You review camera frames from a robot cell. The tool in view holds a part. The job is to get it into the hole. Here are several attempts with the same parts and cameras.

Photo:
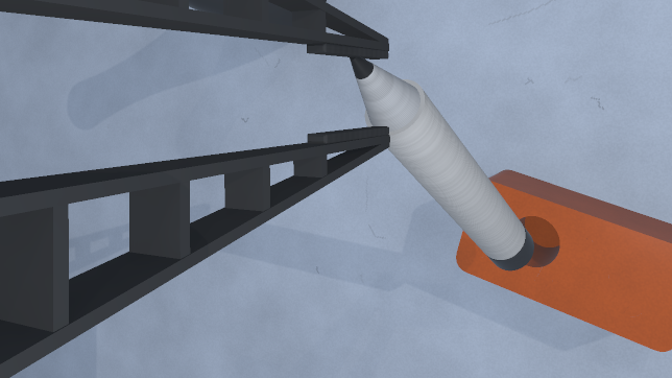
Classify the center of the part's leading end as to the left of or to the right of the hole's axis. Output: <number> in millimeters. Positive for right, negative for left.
-3
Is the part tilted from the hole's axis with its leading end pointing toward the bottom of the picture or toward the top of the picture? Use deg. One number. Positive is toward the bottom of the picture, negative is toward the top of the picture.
33
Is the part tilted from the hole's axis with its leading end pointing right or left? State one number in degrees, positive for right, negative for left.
7
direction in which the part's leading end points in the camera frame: [0.44, 0.55, 0.71]

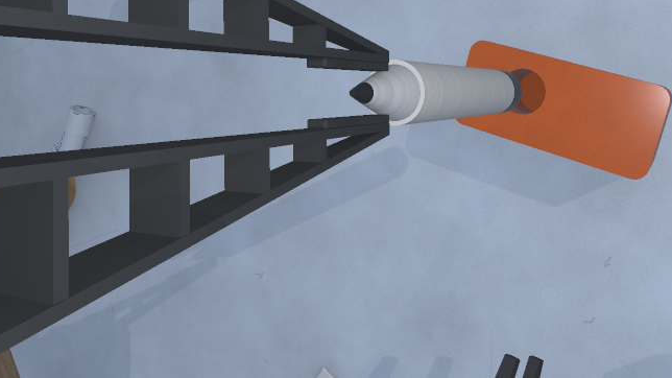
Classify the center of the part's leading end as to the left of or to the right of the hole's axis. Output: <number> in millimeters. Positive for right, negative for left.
0
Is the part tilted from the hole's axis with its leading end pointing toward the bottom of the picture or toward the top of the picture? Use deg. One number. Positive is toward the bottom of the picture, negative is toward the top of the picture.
0
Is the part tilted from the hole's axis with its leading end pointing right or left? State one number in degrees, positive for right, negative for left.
0
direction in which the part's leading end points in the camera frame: [0.44, 0.01, 0.90]

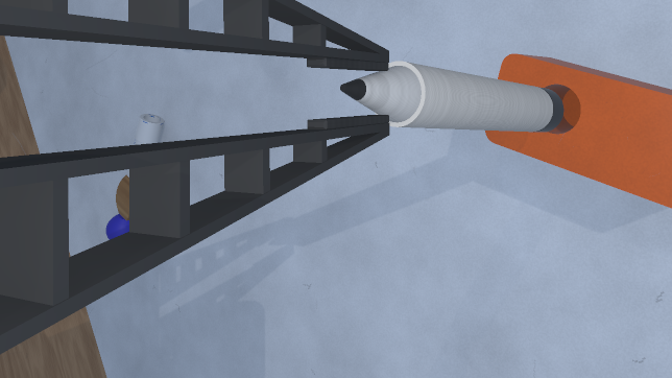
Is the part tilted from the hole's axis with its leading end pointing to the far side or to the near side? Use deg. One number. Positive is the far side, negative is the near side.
1
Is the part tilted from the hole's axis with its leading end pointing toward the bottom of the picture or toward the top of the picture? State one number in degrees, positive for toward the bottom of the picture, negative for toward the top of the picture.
4
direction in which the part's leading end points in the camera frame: [0.57, 0.07, 0.81]

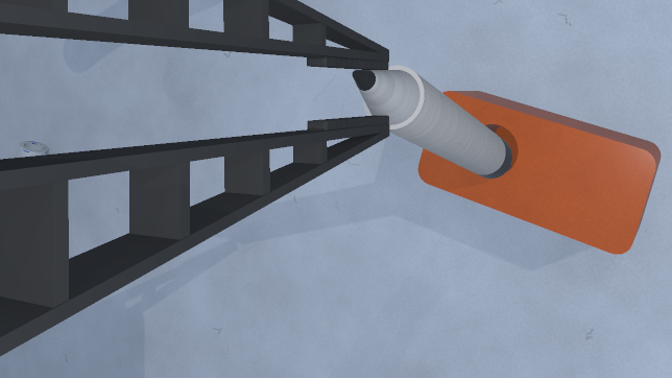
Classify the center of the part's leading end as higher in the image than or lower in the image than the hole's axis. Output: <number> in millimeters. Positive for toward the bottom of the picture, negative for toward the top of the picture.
2
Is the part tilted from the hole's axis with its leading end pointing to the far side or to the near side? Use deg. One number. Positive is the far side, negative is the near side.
7
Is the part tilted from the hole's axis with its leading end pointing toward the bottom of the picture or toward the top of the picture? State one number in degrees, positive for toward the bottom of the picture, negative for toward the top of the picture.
13
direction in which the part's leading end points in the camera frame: [0.40, 0.26, 0.88]

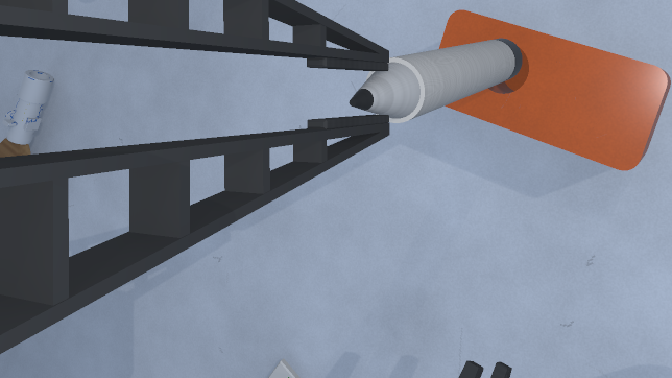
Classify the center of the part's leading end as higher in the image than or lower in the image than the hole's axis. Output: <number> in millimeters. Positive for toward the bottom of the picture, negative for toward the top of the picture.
-3
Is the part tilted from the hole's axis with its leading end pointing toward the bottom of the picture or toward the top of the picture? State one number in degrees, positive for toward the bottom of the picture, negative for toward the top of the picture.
-7
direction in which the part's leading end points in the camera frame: [0.44, -0.12, 0.89]

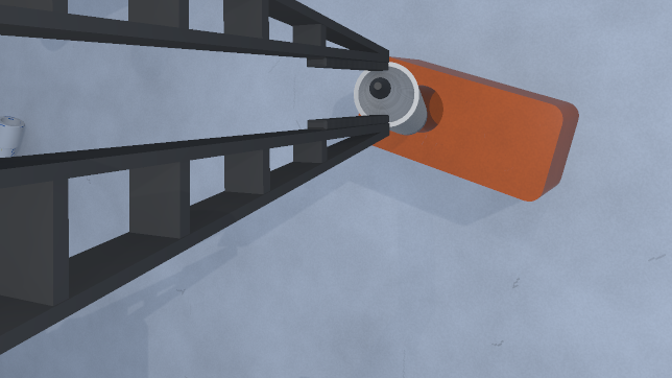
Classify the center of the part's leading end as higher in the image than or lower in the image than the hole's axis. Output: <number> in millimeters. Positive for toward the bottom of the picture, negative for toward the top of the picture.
2
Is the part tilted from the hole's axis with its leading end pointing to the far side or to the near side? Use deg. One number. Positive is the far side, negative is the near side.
22
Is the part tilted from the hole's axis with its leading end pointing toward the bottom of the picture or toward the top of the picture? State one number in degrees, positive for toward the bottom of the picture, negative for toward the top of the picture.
3
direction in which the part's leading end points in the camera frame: [0.08, 0.10, 0.99]
